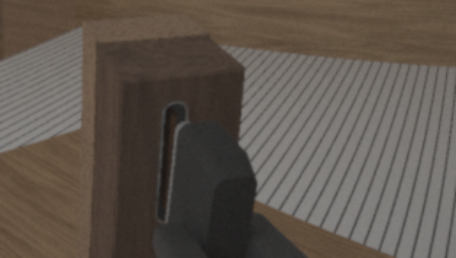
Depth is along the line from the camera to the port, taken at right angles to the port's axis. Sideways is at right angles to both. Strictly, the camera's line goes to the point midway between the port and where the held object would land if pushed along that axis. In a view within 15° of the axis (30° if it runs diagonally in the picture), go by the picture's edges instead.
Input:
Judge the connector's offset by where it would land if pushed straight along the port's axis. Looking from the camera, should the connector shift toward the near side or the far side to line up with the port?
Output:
Near side
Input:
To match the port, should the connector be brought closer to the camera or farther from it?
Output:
Closer
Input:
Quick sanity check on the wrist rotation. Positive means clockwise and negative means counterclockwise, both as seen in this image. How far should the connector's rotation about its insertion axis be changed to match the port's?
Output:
-1.6°
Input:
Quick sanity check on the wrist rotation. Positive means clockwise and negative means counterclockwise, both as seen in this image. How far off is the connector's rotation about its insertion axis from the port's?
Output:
1.6°
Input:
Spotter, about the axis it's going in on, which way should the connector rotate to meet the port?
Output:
Counterclockwise
